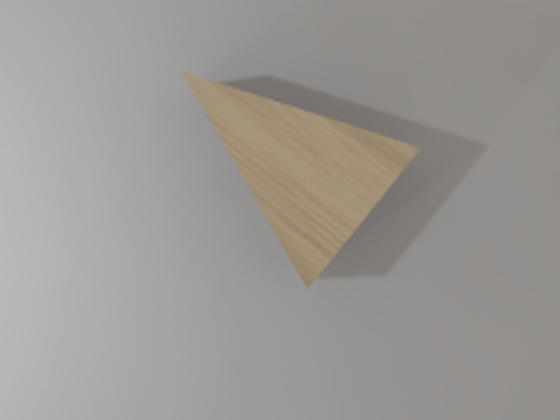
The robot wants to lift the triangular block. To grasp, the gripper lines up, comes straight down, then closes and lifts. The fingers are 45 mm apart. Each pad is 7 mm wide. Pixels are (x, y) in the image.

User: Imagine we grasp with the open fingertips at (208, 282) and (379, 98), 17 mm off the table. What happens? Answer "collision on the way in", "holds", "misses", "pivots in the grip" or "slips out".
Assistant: holds
